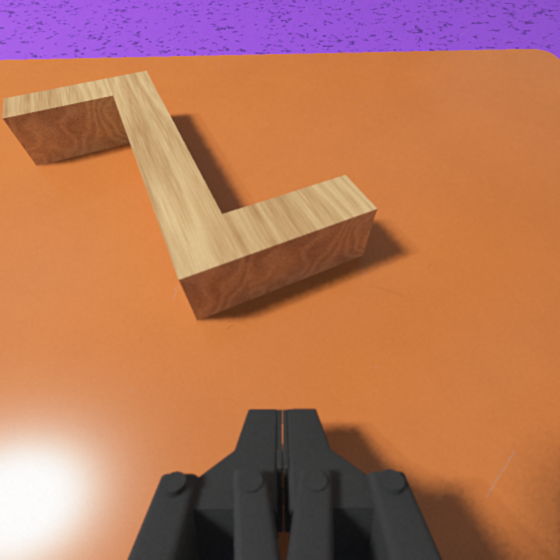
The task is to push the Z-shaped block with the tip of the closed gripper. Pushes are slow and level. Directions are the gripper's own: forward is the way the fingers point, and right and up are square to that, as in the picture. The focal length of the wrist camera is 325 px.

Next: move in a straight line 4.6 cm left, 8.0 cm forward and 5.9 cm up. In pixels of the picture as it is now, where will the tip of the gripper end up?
[179, 200]

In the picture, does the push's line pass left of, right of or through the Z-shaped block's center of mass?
Through it

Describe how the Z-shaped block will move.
It slides along with almost no turn.
